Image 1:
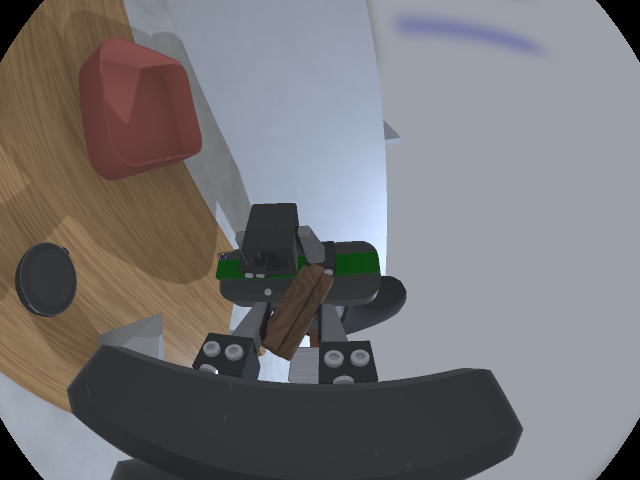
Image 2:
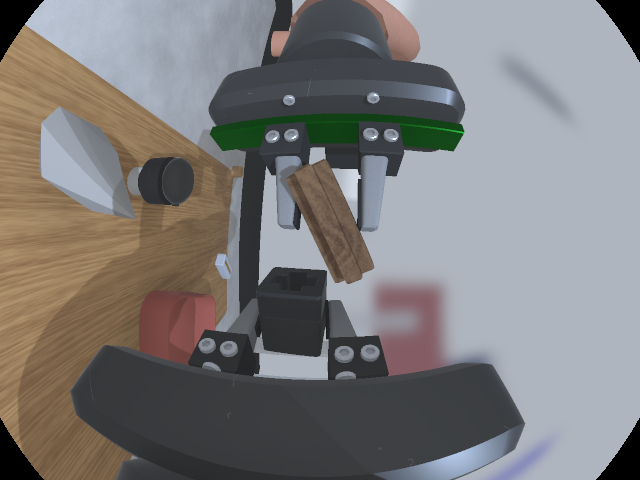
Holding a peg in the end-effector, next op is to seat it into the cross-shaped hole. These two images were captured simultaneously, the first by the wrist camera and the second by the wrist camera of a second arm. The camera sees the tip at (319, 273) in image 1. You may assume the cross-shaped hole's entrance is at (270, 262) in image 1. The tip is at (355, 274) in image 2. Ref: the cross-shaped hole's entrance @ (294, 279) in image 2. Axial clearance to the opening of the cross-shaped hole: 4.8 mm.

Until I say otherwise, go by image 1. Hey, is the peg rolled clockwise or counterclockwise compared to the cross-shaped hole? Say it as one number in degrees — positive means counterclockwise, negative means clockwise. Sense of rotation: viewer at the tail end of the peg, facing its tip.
-1.1
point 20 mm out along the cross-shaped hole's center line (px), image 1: (265, 300)
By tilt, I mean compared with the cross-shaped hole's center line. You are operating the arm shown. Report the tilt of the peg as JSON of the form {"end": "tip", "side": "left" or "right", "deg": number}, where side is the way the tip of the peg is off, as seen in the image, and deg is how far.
{"end": "tip", "side": "right", "deg": 26.4}
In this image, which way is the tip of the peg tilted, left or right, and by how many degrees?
Right, 26.4 degrees
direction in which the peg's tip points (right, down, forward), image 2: [0.42, 0.89, 0.15]
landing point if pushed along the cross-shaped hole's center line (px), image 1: (318, 264)
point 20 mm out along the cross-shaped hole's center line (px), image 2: (293, 231)
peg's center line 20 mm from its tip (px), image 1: (299, 307)
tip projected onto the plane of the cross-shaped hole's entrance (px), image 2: (354, 285)
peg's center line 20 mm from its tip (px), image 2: (333, 226)
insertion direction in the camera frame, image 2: [-0.02, 0.97, 0.26]
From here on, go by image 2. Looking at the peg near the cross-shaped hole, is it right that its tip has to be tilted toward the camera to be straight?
No
